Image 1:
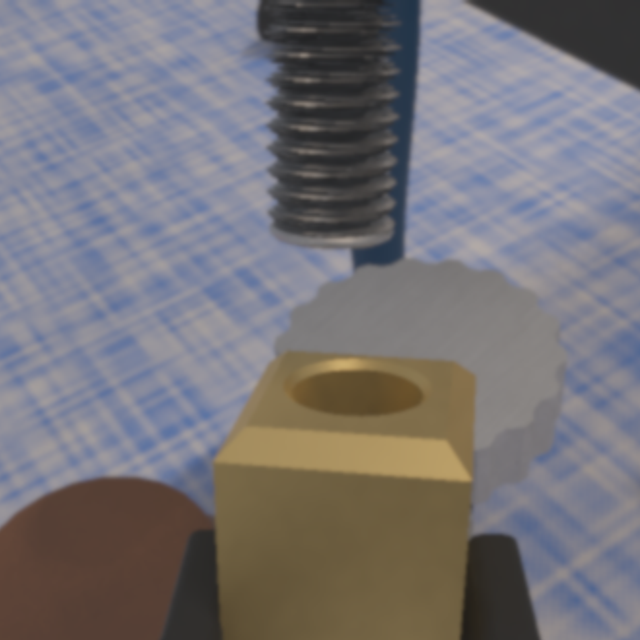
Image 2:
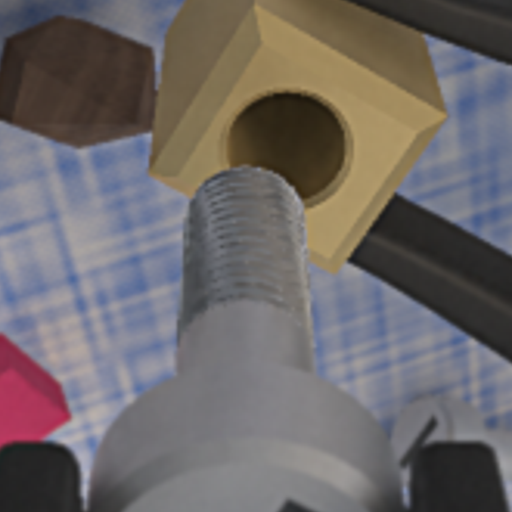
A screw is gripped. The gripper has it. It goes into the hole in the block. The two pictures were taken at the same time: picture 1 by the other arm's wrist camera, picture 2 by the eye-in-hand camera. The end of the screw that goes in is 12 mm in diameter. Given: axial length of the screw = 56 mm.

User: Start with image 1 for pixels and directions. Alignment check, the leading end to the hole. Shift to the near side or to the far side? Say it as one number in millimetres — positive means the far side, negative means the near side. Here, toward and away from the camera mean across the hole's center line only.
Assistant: -4
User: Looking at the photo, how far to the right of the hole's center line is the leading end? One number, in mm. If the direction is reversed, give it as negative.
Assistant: -3
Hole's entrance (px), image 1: (357, 385)
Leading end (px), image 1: (330, 234)
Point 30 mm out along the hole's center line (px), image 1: (365, 51)
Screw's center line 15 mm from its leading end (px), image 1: (332, 62)
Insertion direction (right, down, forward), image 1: [-0.02, 0.90, 0.44]
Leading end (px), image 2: (245, 218)
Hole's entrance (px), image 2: (286, 151)
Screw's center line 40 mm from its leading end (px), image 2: (245, 450)
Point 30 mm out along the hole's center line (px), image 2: (294, 287)
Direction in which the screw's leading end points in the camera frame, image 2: [-0.01, -0.49, 0.87]
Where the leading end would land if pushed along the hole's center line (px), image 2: (245, 161)
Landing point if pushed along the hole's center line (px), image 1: (329, 371)
